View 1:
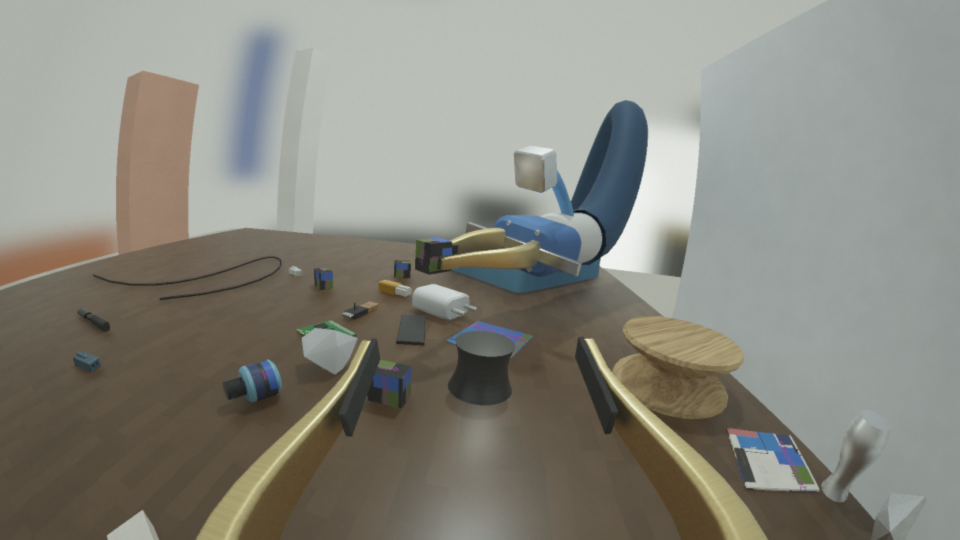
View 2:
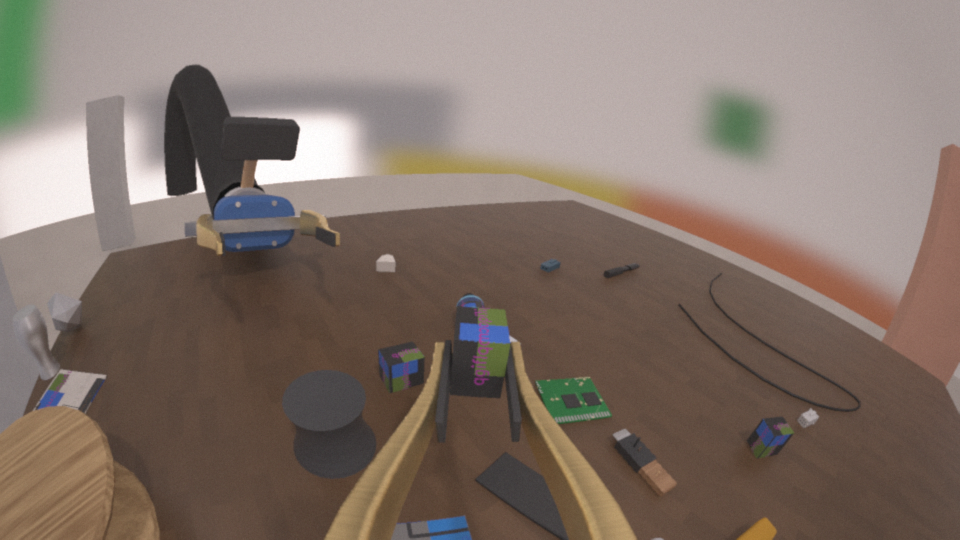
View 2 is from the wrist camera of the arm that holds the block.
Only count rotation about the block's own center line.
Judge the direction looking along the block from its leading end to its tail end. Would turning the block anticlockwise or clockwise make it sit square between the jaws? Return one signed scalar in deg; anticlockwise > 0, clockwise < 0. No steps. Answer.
-6
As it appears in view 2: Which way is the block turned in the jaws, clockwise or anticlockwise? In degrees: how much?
6° clockwise
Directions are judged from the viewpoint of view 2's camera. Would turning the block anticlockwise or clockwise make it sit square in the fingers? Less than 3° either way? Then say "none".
Anticlockwise
